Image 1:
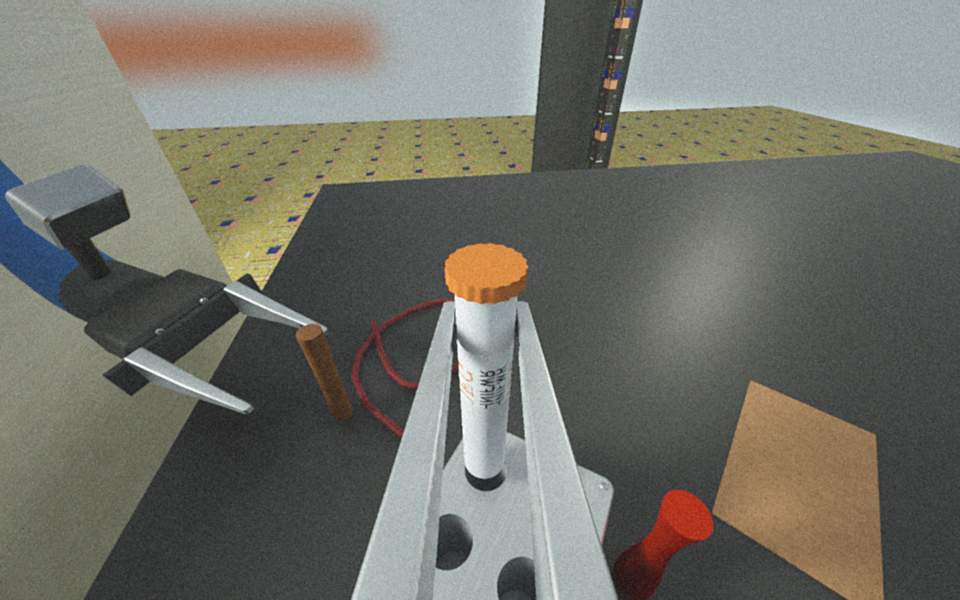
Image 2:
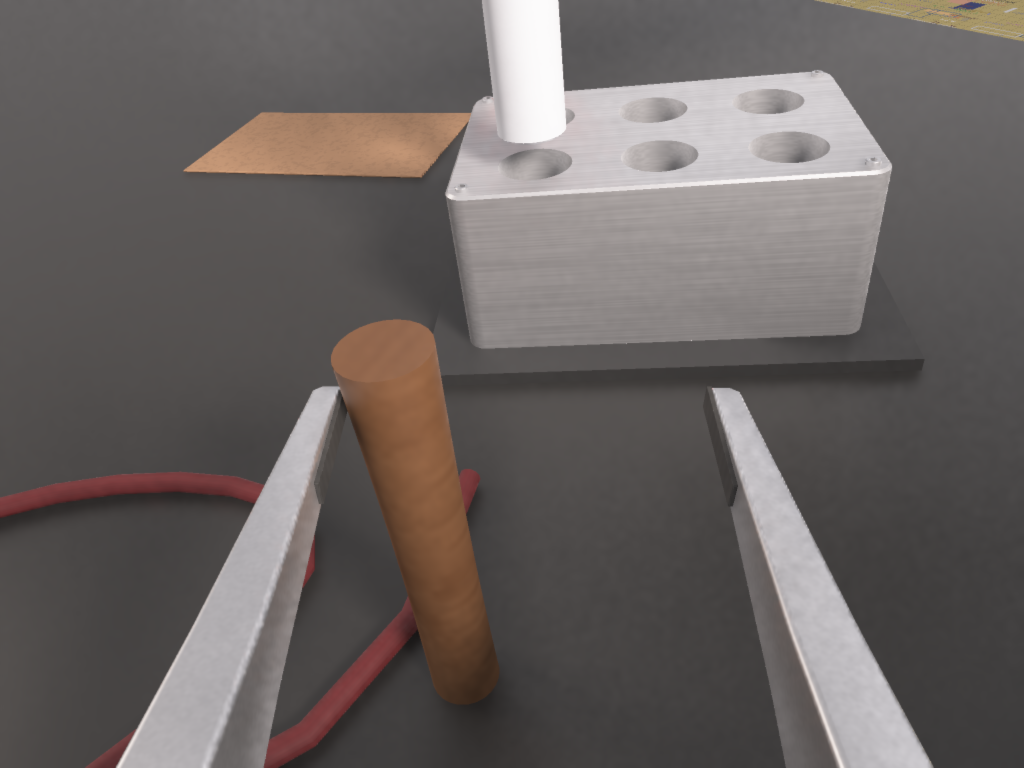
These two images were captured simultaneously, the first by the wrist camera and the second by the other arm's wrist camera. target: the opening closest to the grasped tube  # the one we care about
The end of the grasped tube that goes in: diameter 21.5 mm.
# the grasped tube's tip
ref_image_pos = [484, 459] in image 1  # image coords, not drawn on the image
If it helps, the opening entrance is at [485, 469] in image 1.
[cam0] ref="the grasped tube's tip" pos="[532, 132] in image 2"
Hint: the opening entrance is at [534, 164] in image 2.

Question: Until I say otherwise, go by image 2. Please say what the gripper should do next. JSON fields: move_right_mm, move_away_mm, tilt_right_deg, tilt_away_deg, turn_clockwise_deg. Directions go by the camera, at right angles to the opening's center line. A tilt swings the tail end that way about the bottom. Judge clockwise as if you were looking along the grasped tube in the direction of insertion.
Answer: {"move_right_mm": 0.0, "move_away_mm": 0.8, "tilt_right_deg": 0, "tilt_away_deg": 0, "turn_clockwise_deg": 0}
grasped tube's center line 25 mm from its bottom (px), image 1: [484, 434]
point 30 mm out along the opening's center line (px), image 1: [485, 440]
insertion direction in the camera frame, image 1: [0.01, 0.79, 0.62]
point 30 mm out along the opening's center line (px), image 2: [526, 69]
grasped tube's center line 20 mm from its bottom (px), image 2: [526, 67]
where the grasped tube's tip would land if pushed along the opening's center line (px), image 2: [535, 165]
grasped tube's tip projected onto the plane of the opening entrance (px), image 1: [484, 468]

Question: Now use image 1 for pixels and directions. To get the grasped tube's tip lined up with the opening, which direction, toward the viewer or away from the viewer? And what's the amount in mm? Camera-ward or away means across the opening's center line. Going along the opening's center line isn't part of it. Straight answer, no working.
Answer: toward, 0.3 mm

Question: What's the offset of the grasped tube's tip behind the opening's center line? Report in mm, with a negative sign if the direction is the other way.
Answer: 0.3
